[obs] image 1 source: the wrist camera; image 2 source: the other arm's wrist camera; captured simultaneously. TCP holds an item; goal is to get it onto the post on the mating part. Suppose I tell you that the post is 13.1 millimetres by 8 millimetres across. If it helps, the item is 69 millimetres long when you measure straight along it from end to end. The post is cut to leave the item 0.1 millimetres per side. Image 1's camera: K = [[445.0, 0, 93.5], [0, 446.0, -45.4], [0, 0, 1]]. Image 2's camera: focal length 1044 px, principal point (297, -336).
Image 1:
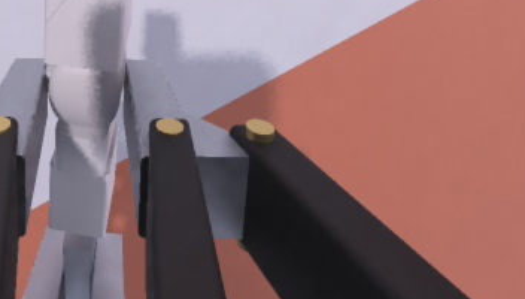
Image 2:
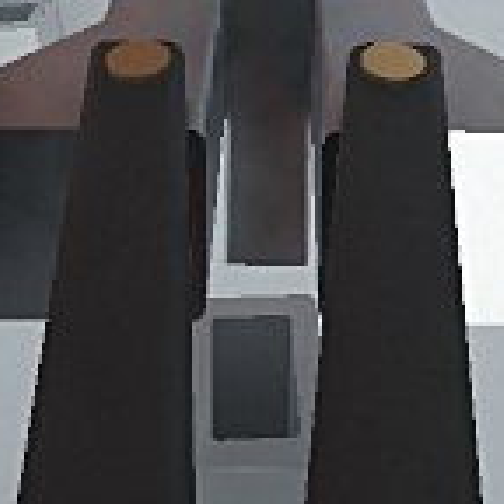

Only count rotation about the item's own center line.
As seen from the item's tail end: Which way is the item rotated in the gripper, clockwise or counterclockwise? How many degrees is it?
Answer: clockwise, 10 degrees
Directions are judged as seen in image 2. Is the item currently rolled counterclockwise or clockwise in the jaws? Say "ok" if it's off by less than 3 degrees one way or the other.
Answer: counterclockwise
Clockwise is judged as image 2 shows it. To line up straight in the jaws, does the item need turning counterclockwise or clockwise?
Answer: clockwise
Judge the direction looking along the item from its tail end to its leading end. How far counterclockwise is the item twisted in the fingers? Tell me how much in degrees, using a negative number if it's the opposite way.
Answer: -10
